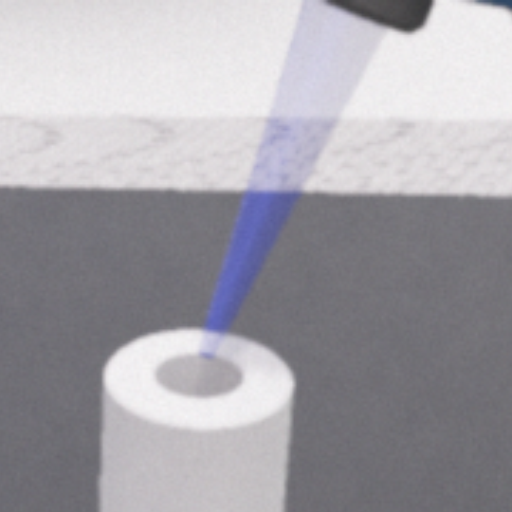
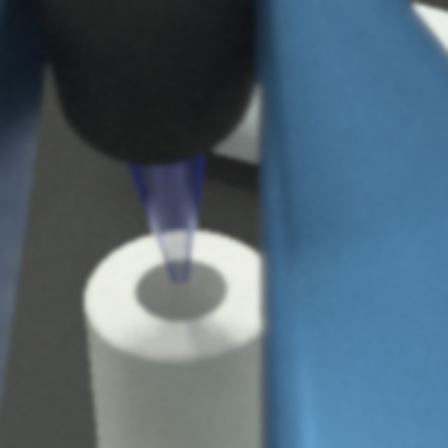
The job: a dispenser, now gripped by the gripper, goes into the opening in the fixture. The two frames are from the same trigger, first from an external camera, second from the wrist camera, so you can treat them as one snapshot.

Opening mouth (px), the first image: (199, 375)
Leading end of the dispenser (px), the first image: (205, 355)
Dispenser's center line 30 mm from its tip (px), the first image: (330, 50)
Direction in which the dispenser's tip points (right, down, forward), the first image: [-0.36, 0.87, 0.32]
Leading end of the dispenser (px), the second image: (179, 276)
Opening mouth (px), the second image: (181, 289)
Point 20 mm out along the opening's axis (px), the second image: (172, 107)
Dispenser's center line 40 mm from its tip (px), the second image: (151, 36)
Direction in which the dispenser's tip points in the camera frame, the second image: [0.02, 0.55, 0.83]
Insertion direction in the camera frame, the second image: [0.02, 0.87, 0.50]
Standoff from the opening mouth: 2.0 mm
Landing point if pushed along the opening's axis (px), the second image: (180, 294)
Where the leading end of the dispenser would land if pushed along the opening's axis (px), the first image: (204, 373)

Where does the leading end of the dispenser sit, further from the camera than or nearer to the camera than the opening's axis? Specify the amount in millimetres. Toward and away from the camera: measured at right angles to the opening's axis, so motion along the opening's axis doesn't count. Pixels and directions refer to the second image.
Nearer, 0.6 mm

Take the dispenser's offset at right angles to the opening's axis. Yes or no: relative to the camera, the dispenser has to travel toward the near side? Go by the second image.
No

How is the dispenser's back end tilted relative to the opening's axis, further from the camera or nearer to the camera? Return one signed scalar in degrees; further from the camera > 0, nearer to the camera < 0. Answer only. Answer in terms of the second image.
-26
